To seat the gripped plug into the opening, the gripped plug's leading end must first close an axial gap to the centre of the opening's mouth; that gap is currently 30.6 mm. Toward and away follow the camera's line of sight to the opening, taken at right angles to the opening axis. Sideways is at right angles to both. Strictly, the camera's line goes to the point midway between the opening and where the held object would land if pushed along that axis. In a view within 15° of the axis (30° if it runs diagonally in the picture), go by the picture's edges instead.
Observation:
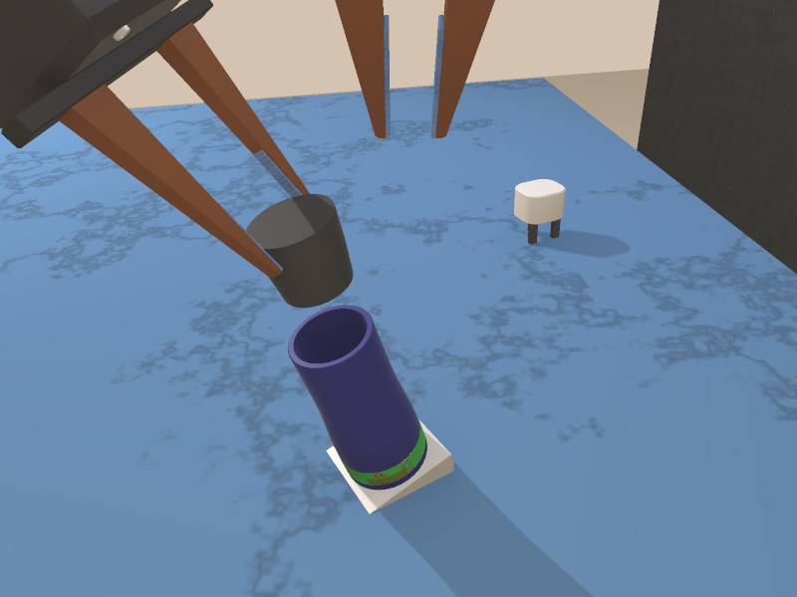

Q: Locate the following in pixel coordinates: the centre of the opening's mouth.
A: (329, 334)
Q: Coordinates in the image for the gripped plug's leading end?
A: (317, 282)
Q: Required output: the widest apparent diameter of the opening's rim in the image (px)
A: 78
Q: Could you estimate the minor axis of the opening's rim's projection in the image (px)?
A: 48
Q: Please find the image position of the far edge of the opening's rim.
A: (320, 314)
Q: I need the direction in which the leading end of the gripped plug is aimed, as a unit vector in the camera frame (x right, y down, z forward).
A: [0.26, 0.75, 0.61]
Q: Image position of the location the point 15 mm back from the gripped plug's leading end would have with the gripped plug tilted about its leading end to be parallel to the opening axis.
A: (303, 252)
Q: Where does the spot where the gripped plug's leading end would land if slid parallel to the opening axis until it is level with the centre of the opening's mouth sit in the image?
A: (343, 338)
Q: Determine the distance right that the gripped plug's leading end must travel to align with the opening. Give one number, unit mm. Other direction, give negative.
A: -4.5
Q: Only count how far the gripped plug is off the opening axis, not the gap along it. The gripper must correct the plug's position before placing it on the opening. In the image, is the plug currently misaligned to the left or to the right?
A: To the right
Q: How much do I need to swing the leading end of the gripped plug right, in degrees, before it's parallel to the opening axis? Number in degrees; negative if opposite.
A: 1
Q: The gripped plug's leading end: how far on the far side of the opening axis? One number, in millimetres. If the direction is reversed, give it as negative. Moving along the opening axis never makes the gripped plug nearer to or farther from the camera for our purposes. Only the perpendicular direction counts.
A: -6.1
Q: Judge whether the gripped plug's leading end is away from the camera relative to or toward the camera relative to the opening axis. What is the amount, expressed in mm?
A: 6.1 mm toward
